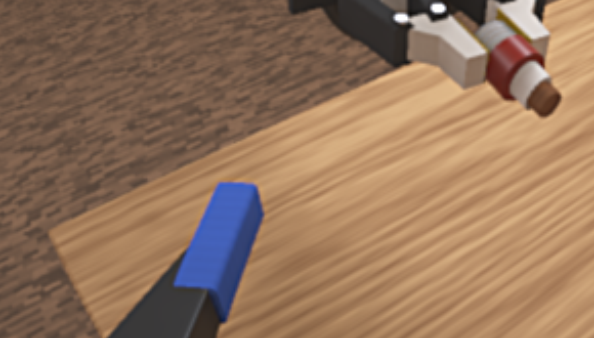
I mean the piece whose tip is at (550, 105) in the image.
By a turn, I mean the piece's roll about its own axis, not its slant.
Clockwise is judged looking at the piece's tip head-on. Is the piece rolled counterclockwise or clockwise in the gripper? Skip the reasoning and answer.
clockwise
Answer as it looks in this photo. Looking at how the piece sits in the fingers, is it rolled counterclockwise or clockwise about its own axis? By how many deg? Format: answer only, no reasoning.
30.0° clockwise
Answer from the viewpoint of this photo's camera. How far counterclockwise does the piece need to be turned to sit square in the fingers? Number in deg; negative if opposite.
30.0
